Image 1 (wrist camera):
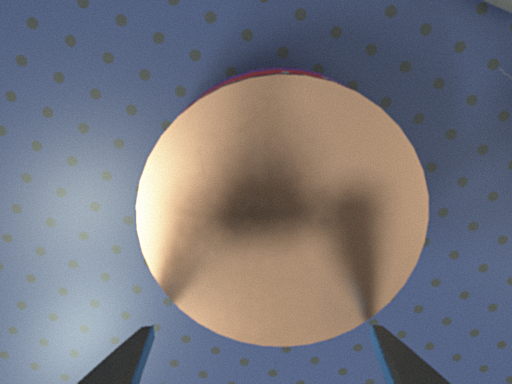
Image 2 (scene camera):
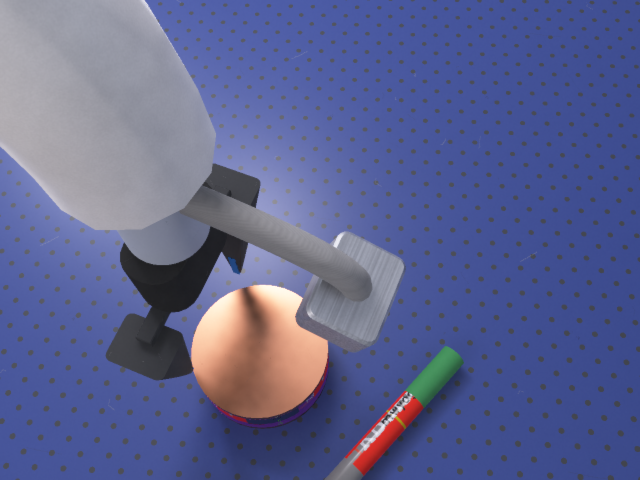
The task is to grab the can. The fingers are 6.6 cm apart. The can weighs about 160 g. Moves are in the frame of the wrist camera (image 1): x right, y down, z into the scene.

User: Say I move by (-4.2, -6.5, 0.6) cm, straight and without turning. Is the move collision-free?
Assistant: No
